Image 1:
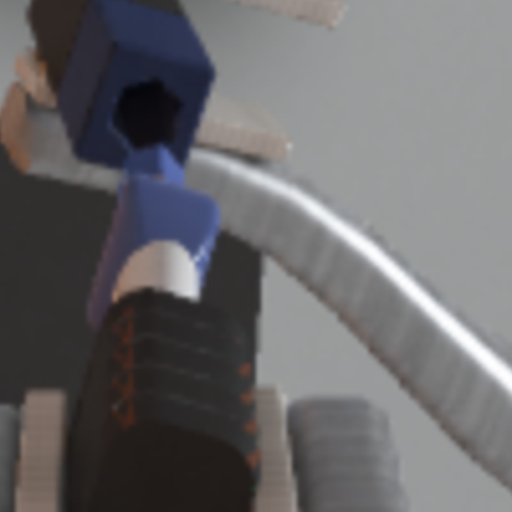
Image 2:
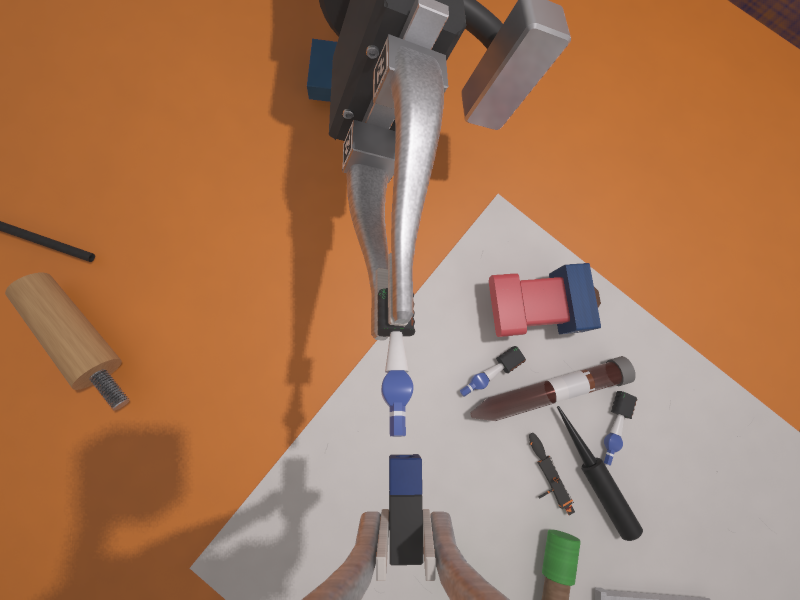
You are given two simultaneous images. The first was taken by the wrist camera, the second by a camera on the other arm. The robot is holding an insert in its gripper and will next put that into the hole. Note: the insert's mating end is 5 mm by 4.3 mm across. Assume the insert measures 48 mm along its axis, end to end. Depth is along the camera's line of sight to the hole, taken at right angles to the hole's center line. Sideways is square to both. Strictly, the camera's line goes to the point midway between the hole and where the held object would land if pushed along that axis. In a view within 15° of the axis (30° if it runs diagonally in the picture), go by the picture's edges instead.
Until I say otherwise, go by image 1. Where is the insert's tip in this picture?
(151, 176)
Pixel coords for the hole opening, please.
(146, 114)
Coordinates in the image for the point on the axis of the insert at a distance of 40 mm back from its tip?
(158, 458)
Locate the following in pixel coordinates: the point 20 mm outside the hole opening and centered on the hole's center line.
(199, 238)
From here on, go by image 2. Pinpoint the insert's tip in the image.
(397, 436)
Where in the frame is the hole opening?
(405, 456)
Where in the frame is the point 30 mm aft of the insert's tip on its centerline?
(396, 342)
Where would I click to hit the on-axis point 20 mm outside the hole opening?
(404, 389)
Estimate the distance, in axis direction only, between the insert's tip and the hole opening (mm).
5.9 mm
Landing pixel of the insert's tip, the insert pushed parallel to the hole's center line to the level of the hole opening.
(397, 456)
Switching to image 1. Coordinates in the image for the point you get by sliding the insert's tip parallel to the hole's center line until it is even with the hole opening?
(137, 142)
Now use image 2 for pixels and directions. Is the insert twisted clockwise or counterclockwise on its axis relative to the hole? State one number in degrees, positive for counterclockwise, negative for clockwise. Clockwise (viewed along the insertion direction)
2
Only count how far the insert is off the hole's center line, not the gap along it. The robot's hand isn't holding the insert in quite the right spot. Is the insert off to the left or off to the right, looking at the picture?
It's off to the left.
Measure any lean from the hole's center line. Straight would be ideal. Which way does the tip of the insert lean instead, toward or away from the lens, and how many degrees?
Toward the lens, 11°
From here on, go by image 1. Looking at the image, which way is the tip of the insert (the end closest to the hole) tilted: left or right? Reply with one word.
right
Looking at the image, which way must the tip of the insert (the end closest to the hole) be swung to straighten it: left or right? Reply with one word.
left
